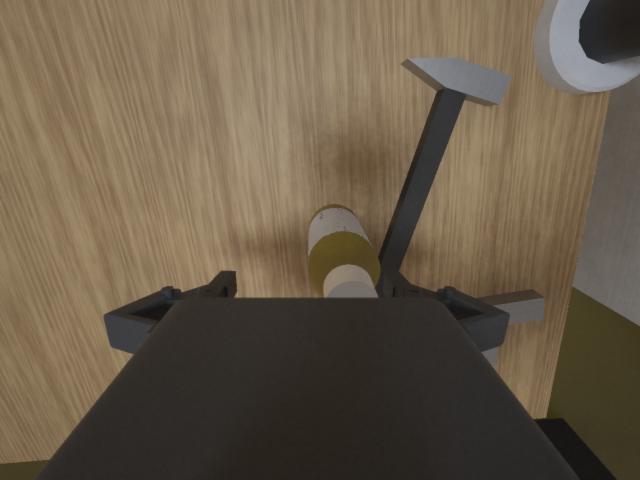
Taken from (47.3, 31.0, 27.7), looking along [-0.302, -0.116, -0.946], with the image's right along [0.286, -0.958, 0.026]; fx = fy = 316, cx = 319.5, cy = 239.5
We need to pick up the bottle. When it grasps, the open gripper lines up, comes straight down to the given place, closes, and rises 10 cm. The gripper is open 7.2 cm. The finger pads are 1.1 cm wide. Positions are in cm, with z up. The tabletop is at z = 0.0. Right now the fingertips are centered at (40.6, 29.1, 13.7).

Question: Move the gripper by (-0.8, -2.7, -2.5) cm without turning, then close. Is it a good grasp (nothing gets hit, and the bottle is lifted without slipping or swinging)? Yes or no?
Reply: Yes

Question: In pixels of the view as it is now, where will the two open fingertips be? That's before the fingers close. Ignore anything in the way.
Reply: (288, 285) and (411, 285)

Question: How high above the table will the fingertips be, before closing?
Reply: 11.2 cm
